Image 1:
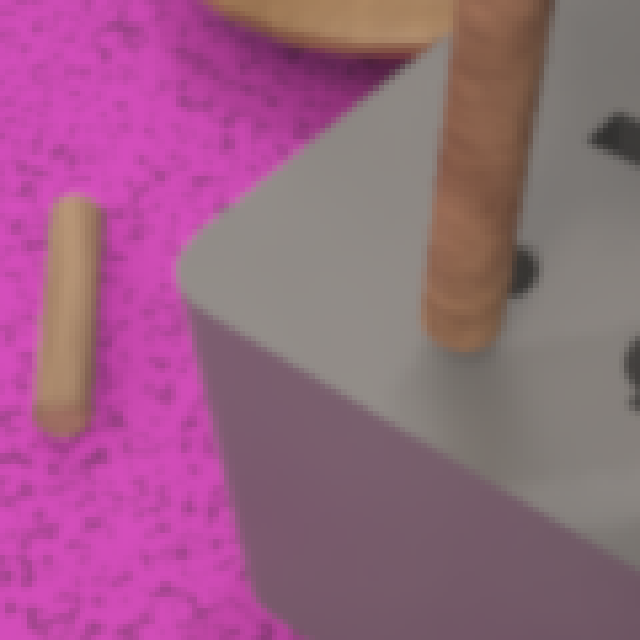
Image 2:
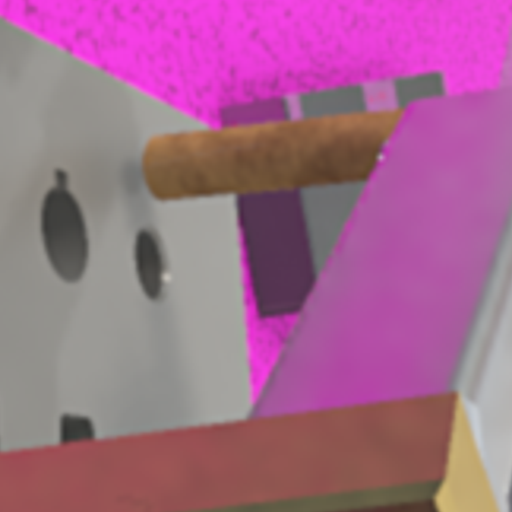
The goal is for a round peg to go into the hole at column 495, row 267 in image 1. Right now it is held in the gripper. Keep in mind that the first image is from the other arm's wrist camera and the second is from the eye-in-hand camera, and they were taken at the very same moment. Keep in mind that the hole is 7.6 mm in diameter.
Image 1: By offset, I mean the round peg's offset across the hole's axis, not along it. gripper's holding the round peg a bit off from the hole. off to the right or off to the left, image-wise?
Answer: to the left
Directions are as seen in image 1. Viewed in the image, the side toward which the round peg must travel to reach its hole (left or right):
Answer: Right
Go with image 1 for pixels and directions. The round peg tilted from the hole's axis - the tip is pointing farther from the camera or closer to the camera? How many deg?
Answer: farther, 0.4°
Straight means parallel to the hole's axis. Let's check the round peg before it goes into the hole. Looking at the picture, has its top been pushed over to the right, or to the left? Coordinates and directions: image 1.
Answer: Right
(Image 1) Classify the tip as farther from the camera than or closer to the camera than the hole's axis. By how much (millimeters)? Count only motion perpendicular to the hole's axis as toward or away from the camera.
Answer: closer, 9.4 mm
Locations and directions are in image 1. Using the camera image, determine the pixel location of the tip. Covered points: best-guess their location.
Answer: (461, 320)
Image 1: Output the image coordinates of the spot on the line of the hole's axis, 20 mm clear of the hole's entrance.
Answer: (485, 91)
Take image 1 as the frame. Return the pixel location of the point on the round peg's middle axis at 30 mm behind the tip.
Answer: (500, 33)
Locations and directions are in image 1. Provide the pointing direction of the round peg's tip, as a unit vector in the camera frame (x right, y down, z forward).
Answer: [-0.10, 0.71, 0.70]
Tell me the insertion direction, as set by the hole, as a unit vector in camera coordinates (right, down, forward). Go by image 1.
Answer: [0.05, 0.72, 0.70]
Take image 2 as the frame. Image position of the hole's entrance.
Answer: (152, 263)
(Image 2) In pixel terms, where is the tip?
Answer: (160, 168)
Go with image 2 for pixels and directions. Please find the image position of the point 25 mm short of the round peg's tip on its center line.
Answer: (374, 145)
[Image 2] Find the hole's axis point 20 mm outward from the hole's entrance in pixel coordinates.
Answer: (328, 235)
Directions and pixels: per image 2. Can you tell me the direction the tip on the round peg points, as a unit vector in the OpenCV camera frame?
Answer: [-0.94, 0.09, 0.32]
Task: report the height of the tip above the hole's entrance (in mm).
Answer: 3.3 mm
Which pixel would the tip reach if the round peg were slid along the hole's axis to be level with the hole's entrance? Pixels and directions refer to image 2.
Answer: (131, 173)
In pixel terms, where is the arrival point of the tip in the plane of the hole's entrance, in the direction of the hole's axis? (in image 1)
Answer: (463, 347)
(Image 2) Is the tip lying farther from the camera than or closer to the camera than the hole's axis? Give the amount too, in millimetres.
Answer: closer, 1.5 mm
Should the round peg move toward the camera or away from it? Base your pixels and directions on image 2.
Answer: away
